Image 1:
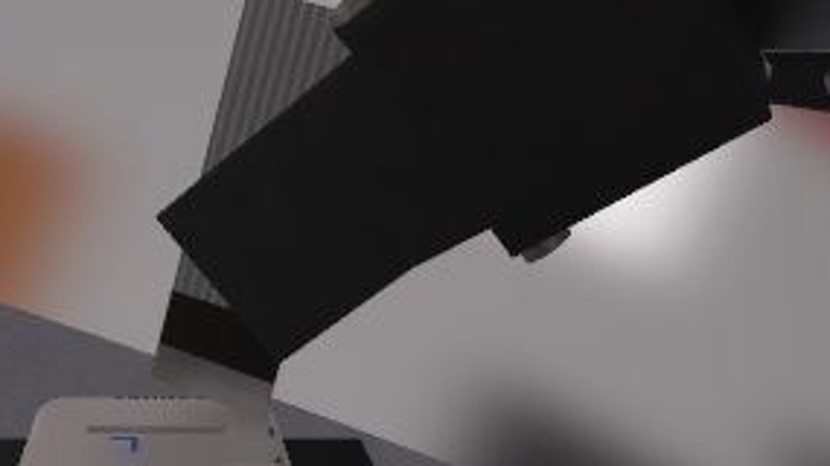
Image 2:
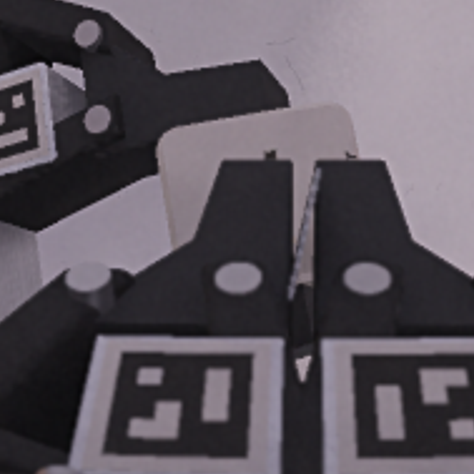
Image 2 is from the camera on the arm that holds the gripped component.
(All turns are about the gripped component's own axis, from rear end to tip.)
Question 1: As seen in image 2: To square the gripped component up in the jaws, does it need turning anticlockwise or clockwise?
Anticlockwise

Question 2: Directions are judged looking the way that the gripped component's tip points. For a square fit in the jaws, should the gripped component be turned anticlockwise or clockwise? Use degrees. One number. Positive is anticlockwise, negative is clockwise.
+12

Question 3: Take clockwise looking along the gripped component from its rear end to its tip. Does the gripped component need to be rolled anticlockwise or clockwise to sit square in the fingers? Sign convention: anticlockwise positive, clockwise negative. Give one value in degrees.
+12

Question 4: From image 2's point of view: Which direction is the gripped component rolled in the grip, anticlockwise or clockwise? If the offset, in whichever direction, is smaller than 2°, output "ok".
Clockwise
